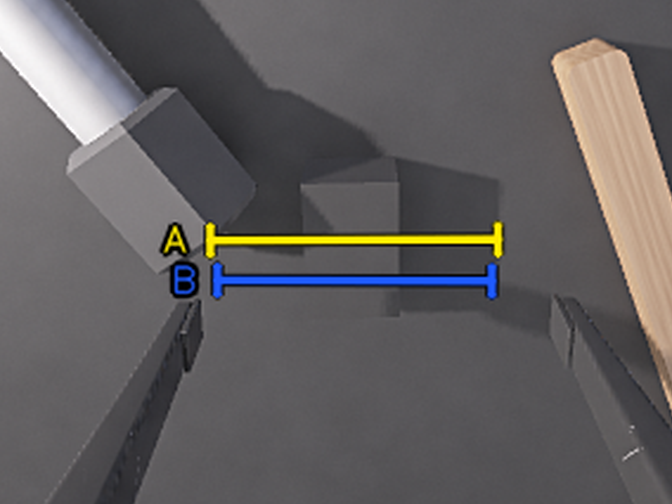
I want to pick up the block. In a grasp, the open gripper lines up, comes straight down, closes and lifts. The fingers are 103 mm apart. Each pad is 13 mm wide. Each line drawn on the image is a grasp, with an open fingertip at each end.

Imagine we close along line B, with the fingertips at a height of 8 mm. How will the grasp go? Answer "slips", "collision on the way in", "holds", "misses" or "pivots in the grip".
holds
